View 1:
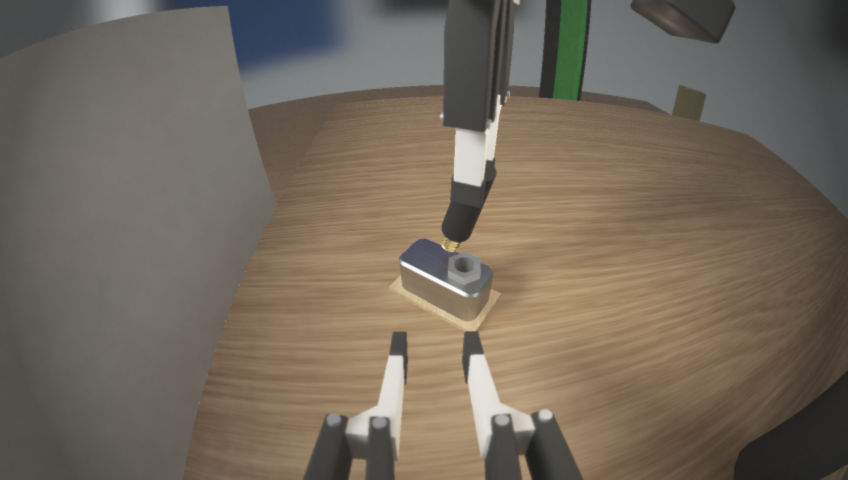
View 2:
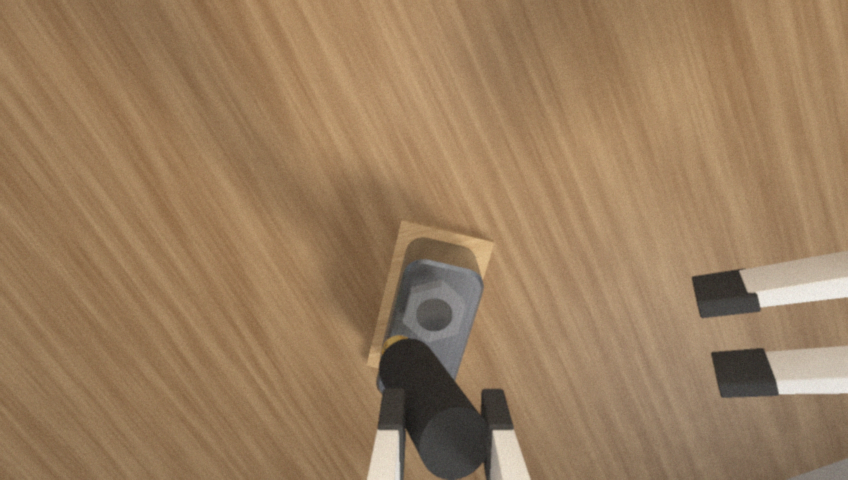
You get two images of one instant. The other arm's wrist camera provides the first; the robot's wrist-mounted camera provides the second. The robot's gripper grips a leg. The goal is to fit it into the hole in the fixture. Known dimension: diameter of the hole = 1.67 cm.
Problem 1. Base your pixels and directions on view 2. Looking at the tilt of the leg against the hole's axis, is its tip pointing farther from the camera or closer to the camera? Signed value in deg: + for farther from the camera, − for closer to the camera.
17
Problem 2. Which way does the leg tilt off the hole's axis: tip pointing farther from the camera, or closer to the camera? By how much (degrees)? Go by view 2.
farther, 17 deg
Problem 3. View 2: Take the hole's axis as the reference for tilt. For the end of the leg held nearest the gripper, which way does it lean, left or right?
right
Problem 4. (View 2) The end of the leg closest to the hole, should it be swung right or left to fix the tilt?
It should be swung right.
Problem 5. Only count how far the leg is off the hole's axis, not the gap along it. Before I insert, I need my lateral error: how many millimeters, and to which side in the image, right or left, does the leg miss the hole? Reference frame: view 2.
15.8 mm, left
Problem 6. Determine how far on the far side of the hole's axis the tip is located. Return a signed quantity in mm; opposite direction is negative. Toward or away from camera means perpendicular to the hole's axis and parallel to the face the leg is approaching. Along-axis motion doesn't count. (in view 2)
17.8
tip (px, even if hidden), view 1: (450, 243)
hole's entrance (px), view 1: (464, 264)
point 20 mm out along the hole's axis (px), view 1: (466, 245)
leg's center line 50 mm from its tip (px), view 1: (465, 207)
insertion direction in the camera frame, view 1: [0.03, 0.77, 0.64]
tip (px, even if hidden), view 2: (398, 351)
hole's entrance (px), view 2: (434, 315)
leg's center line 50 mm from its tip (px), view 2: (422, 390)
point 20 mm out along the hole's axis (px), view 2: (435, 338)
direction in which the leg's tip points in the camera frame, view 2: [-0.23, -0.04, 0.97]
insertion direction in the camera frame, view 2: [0.00, -0.32, 0.95]
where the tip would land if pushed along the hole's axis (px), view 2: (398, 348)
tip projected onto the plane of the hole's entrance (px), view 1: (450, 246)
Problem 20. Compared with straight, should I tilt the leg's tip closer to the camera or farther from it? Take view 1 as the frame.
Closer to the camera.
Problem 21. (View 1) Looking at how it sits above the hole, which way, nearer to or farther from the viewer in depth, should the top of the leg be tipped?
Away from the viewer
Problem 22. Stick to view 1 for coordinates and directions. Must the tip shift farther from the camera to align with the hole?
no
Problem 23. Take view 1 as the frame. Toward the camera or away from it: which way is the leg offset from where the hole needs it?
Away
